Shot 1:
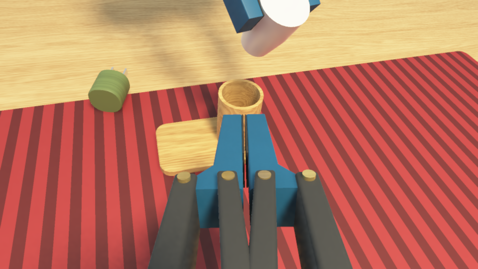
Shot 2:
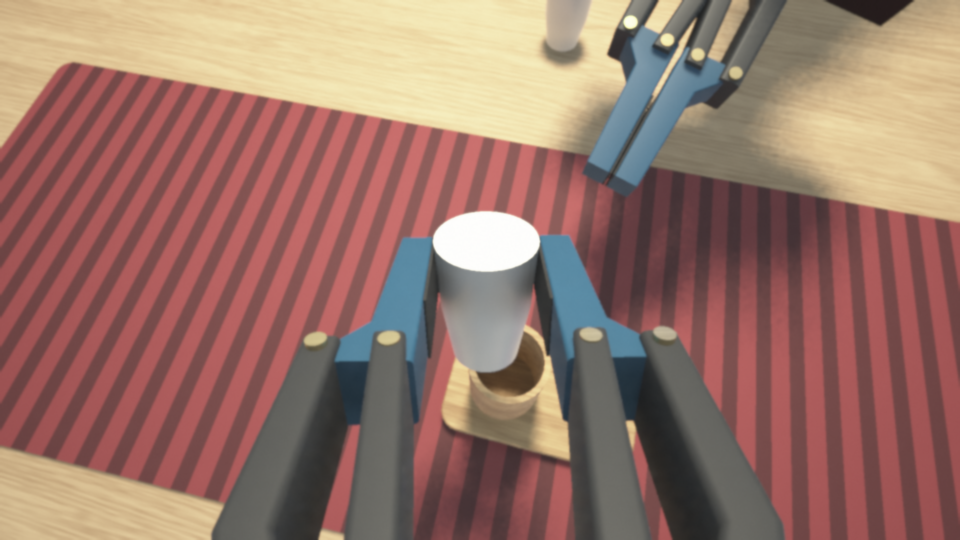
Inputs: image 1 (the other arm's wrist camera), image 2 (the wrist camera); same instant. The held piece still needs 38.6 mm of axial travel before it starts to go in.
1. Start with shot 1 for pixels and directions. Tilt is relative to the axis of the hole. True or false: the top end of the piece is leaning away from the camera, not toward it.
False
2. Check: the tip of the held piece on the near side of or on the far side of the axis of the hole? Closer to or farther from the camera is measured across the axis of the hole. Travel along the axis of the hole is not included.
Far side
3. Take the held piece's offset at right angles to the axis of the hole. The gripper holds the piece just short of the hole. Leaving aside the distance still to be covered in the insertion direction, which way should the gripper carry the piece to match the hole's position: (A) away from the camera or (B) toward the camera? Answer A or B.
B
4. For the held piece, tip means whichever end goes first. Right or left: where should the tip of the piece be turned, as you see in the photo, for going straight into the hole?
right
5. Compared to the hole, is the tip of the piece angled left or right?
Left.
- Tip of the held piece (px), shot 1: (255, 42)
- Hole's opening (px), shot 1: (241, 93)
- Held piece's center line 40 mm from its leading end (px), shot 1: (282, 6)
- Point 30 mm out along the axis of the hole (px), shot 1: (244, 60)
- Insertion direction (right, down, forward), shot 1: [-0.08, 0.65, 0.76]
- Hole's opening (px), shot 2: (509, 361)
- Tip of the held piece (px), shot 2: (485, 347)
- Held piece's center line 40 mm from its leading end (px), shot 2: (486, 250)
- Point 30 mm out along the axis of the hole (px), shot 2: (514, 341)
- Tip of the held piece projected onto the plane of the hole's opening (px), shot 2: (484, 372)
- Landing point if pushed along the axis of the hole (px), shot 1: (249, 86)
